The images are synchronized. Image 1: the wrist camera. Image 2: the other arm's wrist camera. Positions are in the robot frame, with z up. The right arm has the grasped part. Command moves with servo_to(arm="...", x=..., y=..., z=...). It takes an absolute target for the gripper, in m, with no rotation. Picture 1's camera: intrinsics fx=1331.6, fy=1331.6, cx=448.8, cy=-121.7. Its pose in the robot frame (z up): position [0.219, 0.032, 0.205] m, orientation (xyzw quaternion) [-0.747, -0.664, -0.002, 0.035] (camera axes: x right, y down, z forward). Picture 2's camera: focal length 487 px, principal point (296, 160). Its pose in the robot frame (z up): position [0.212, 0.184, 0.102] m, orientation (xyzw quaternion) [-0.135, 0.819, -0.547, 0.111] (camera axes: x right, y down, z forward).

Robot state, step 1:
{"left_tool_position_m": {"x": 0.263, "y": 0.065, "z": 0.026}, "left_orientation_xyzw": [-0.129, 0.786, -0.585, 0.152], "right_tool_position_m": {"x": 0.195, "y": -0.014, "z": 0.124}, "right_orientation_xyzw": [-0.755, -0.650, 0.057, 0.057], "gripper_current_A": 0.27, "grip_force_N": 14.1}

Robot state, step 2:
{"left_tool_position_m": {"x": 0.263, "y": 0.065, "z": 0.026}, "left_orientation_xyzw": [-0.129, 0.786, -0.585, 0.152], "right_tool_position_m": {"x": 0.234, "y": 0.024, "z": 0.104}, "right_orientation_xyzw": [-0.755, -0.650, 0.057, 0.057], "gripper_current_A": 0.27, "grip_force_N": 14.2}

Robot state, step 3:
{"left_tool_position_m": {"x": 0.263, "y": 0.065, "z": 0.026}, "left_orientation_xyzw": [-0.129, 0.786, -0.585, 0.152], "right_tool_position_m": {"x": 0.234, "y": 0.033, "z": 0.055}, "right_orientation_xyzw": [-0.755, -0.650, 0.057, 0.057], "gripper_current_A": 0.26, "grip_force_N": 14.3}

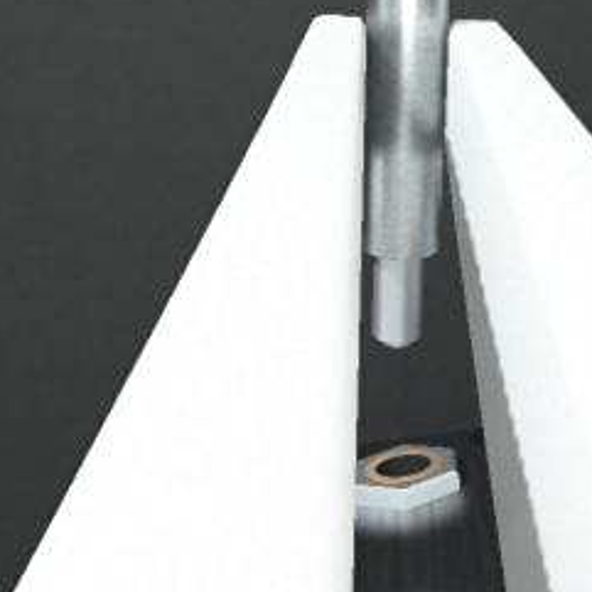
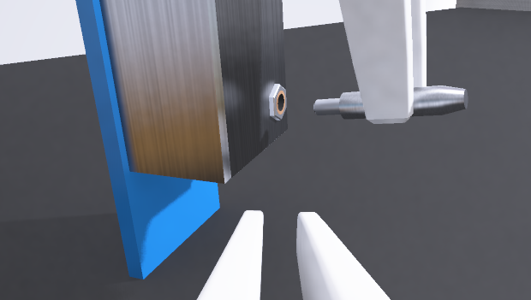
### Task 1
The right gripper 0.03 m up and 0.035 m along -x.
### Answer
servo_to(arm="right", x=0.199, y=0.033, z=0.085)

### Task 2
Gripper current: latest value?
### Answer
0.26 A

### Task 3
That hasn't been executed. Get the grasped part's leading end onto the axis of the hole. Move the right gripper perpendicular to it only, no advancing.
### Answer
servo_to(arm="right", x=0.234, y=0.032, z=0.056)

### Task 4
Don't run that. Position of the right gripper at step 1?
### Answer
{"x": 0.195, "y": -0.014, "z": 0.124}

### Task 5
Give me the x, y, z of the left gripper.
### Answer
{"x": 0.263, "y": 0.065, "z": 0.026}
